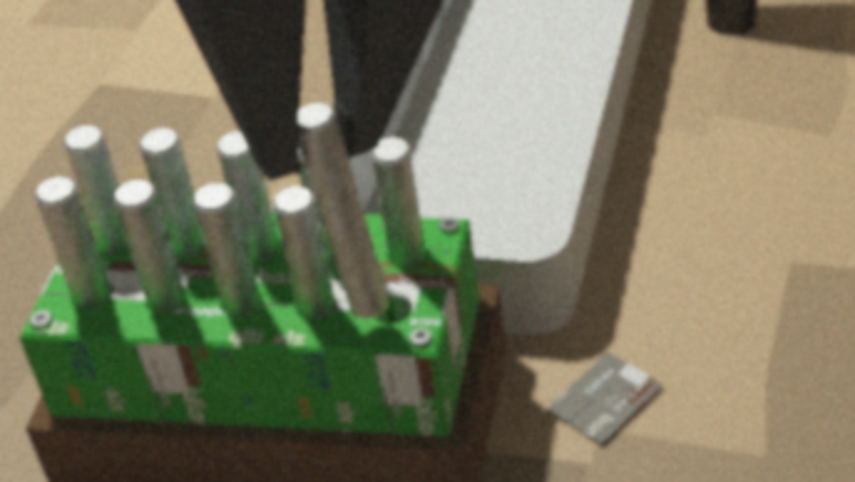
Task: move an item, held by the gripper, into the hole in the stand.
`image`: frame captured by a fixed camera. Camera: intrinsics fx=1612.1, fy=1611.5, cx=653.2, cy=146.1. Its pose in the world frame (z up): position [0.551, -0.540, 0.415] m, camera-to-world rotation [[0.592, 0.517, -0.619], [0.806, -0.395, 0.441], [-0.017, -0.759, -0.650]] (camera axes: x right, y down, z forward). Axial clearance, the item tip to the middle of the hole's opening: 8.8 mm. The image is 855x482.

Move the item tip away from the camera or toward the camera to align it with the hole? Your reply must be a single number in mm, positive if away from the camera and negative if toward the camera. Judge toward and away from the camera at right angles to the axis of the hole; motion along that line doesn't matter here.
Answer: 6.9
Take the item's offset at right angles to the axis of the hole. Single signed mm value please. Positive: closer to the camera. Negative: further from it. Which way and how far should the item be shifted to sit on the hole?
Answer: -6.9
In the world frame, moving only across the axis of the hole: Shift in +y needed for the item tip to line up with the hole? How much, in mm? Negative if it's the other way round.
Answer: 8.3
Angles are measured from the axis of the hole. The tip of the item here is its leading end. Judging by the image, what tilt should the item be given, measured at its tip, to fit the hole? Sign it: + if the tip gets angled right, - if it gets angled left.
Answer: -5°
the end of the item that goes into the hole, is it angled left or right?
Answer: right
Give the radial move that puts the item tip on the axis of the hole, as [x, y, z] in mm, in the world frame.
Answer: [-4.1, 8.3, 0.0]
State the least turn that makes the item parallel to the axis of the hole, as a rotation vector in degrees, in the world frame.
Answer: [-3, 5, 0]
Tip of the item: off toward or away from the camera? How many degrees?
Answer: Toward, 3°
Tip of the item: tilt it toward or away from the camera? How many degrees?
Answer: Away, 3°
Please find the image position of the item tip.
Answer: x=370, y=307
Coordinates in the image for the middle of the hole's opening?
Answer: x=392, y=307
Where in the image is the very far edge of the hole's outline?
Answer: x=389, y=293
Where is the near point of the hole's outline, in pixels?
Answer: x=395, y=322
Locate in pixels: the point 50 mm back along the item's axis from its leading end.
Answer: x=330, y=175
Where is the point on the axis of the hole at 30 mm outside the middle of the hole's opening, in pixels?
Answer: x=379, y=235
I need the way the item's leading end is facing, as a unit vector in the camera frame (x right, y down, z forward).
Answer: [0.11, 0.78, 0.62]
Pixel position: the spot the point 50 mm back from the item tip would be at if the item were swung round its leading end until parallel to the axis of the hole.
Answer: x=346, y=179
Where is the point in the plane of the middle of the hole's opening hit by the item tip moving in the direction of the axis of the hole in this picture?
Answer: x=374, y=328
